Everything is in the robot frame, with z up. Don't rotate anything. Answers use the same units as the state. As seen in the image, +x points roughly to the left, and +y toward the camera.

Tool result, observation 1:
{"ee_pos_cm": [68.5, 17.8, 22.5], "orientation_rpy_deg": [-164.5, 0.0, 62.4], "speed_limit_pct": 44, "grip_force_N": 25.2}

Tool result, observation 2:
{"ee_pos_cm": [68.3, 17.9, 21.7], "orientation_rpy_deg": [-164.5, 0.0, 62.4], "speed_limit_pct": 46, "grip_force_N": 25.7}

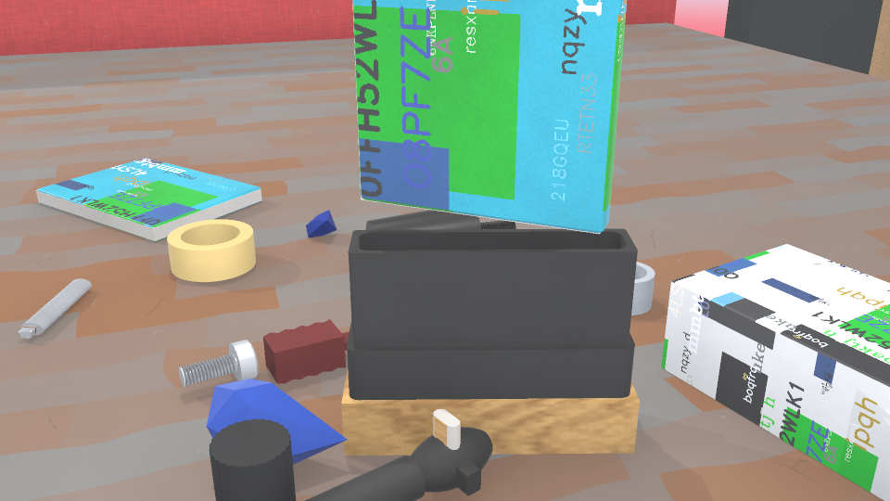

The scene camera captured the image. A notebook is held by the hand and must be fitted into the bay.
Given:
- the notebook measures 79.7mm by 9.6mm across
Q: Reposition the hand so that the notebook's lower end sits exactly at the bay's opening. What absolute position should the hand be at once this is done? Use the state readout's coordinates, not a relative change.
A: [67.9, 17.9, 20.7]
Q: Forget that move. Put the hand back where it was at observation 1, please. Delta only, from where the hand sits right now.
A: [0.2, -0.1, 0.8]
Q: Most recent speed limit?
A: 46%
